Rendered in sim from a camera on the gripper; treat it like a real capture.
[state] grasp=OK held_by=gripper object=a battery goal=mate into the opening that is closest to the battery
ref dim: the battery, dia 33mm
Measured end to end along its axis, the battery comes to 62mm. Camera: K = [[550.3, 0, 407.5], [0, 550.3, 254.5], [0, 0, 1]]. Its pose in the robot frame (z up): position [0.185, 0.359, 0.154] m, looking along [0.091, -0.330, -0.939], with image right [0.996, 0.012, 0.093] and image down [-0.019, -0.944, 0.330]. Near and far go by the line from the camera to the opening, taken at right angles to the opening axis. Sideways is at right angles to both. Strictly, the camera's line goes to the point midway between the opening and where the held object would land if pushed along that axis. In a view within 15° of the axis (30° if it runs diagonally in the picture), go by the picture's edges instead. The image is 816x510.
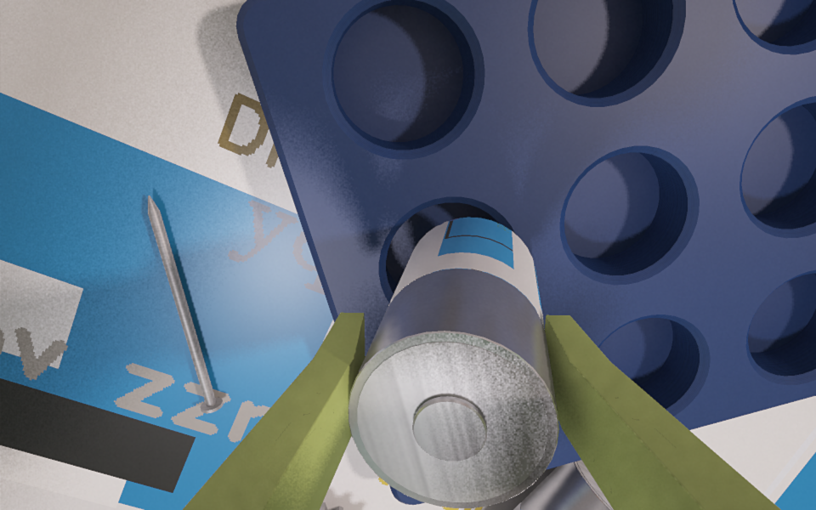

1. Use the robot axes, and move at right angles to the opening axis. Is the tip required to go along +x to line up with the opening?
no
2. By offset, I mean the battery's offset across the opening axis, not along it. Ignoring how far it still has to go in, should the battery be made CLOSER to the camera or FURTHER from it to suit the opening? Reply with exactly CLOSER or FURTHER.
CLOSER
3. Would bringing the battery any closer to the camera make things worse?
No
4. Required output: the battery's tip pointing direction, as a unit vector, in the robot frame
[0.25, 0.02, -0.97]
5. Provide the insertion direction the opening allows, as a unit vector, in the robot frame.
[0.00, 0.00, -1.00]
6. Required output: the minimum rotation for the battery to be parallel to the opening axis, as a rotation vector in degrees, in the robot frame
[-1, 14, 0]
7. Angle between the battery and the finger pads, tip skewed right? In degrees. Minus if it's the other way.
+8
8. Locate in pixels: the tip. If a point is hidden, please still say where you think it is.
[470, 278]
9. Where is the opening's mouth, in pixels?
[450, 267]
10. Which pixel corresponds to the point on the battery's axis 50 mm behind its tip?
[455, 387]
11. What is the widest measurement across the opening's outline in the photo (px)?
129 px
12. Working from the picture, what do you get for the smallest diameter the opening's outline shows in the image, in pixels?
118 px
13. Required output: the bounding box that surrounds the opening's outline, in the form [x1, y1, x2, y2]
[386, 204, 513, 325]
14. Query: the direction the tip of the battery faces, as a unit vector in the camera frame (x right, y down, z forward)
[0.16, -0.34, 0.93]
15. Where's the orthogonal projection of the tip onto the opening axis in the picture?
[453, 272]
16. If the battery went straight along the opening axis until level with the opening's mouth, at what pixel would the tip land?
[467, 272]
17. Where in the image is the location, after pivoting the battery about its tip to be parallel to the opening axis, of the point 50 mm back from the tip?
[528, 385]
